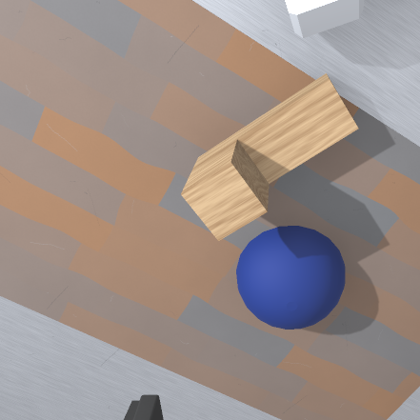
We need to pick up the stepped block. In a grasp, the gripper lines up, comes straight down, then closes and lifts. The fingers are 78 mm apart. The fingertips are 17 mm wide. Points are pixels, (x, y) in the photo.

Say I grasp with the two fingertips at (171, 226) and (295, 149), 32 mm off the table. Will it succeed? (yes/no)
yes
